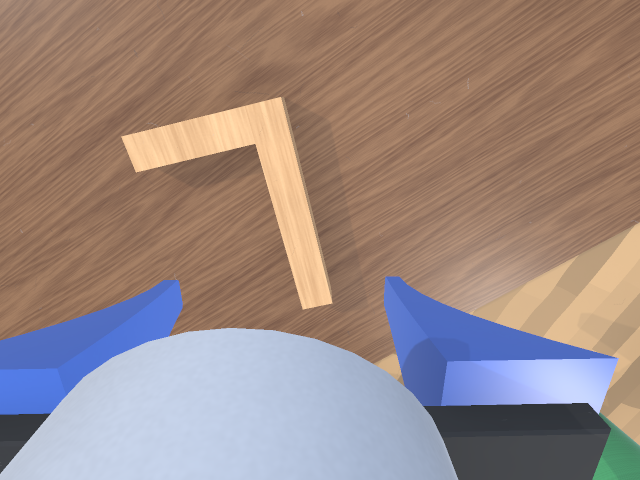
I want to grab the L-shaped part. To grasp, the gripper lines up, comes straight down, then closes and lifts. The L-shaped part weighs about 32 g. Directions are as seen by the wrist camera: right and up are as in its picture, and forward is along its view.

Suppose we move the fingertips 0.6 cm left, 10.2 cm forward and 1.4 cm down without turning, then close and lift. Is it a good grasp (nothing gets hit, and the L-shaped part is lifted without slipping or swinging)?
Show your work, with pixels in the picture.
Open fingertips: (238, 291) and (343, 289)
Their height above the table: 0.7 cm
Way in: clear.
The fingers overlap it by 1.1 cm from their tips.
Width at the pads: 1.7 cm
Once gripped, the pads press on it head-on.
Weight: about 32 g
Center of mass: (260, 185), 6.9 cm horizontally from the middle of where it's gripped
The pads can hold that.
Answer: Yes.

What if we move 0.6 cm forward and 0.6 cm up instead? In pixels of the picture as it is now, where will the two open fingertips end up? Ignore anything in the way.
(188, 271) and (380, 268)

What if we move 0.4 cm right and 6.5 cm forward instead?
(241, 272) and (367, 270)
